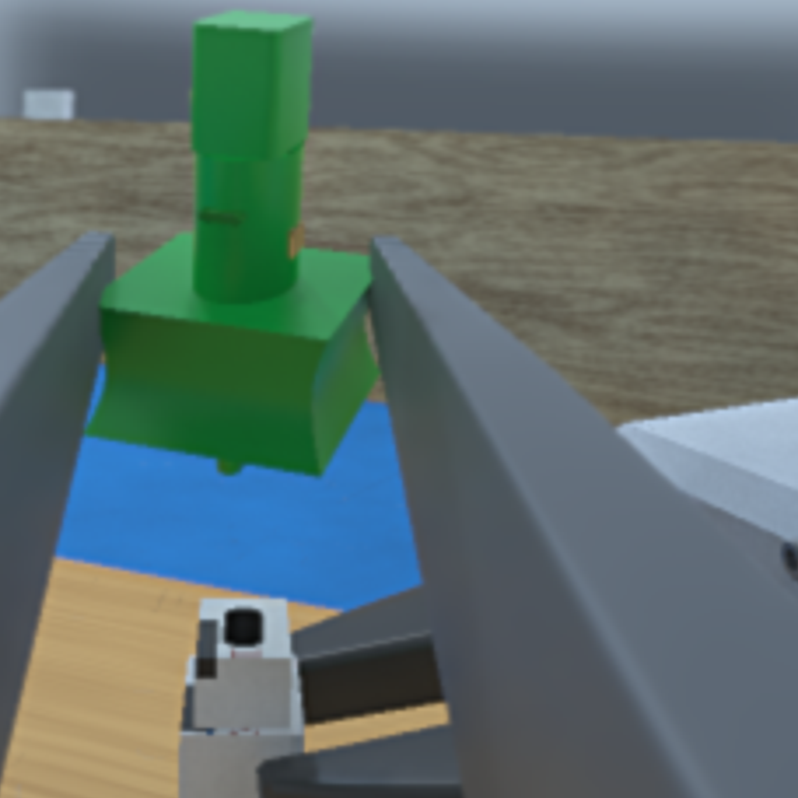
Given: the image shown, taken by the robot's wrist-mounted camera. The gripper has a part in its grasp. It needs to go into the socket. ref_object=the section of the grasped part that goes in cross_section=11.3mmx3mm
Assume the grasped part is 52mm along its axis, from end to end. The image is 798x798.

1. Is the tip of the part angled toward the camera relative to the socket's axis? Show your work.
If it were straight, the part would be seen about 77° from end-on
It's seen about 63° from end-on
Its tail end leans 77 - 63 = 14° toward the camera, so its tip points away from the camera
So: No
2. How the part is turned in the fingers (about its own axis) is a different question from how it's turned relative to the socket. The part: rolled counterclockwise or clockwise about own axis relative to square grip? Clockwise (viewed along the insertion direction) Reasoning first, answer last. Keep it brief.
Across its tip, its midline runs from (228, 452) to (251, 456)
Square in the fingers, that would run from (228, 454) to (252, 455)
So it's rolled about 18° clockwise
So: Clockwise
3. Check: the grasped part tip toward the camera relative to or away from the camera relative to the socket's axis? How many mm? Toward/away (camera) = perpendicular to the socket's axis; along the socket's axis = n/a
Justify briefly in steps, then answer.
Tip at (240, 454), socket at (243, 626)
Gap along the axis ≈ 20.9 mm
Pushed straight in, it lands at (236, 631)
Its miss has a component of 5.3 px toward the camera
Scale that way ≈ 3.13 px/mm
Offset = 5.3 / 3.13 = 1.7 mm
So: 1.7 mm toward
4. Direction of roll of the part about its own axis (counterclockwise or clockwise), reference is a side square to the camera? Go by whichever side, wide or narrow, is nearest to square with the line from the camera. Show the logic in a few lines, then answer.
Across its tip, its midline runs from (228, 452) to (251, 456)
Square to the camera, that would run from (228, 454) to (252, 455)
So it's rolled about 18° clockwise
So: Clockwise
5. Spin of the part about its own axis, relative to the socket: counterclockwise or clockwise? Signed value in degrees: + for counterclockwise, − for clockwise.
-18
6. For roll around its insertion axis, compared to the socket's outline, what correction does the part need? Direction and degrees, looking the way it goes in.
Counterclockwise 18°
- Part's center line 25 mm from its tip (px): (247, 253)
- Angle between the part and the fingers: 90°
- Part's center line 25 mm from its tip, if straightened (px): (244, 243)
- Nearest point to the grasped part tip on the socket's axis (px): (246, 451)
